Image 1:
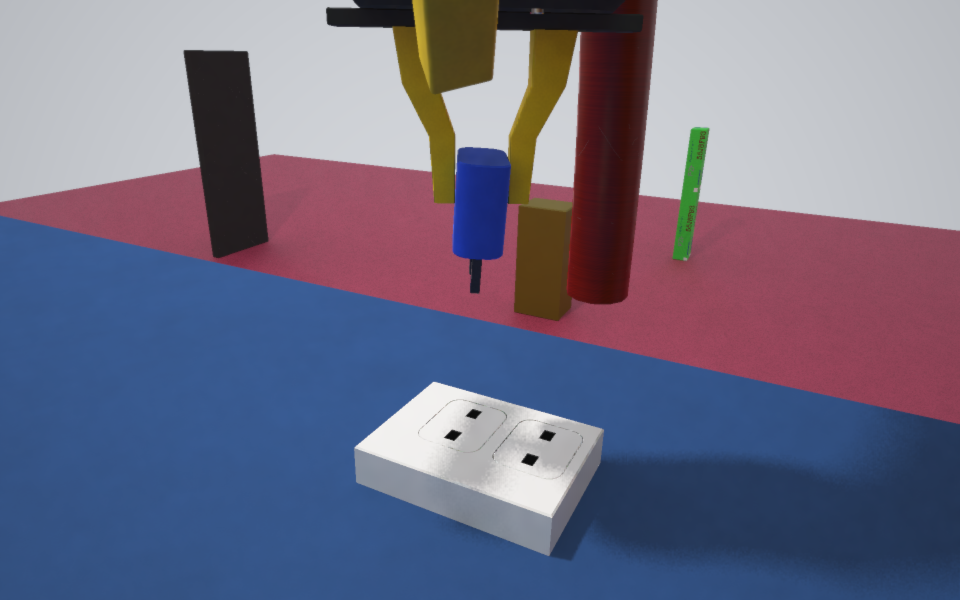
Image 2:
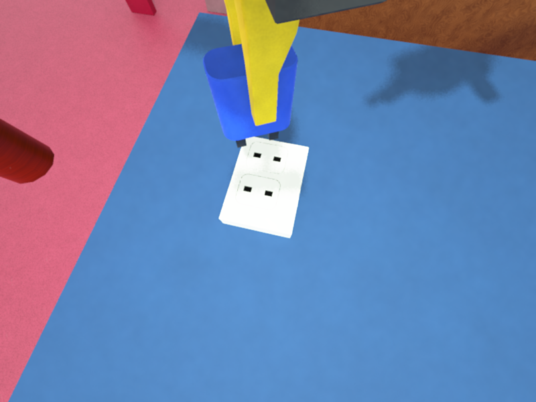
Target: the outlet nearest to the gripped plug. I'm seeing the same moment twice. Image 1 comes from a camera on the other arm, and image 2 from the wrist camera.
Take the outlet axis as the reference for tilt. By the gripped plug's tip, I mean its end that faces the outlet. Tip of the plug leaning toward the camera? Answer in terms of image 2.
Yes
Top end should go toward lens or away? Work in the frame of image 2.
toward
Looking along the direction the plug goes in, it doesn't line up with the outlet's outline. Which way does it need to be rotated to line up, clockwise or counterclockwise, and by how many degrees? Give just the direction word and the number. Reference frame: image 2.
clockwise 29
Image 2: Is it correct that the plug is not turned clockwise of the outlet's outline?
Yes
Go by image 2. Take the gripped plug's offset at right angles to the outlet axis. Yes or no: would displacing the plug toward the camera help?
Yes
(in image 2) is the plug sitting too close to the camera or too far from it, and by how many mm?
too far from the camera, 4 mm
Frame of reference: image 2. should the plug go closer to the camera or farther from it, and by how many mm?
closer to the camera, 4 mm
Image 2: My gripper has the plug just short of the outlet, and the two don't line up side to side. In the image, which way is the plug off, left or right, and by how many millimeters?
Right, 5 mm
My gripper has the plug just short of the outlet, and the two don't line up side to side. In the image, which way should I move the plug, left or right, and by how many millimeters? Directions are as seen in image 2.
Left, 5 mm
